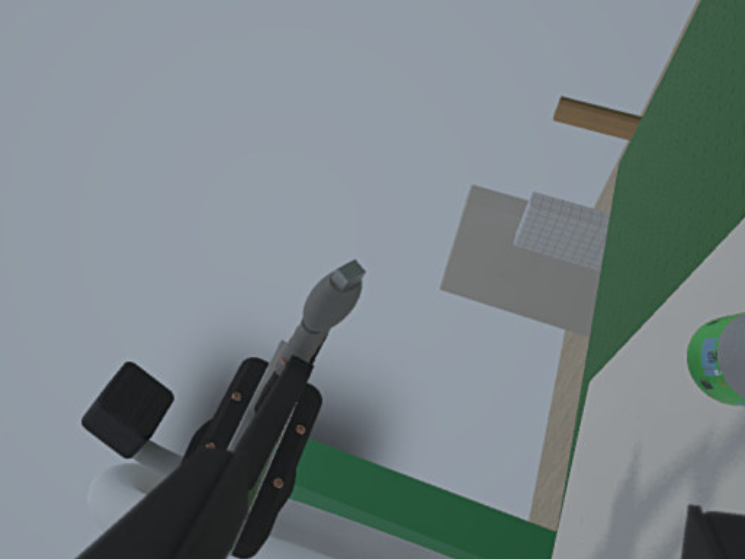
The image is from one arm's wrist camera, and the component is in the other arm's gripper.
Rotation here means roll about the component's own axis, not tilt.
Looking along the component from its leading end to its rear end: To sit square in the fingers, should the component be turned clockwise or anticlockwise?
anticlockwise

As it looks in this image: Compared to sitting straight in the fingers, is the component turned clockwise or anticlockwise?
clockwise

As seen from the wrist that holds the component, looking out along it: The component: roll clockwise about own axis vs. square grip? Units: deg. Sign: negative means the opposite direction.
-29
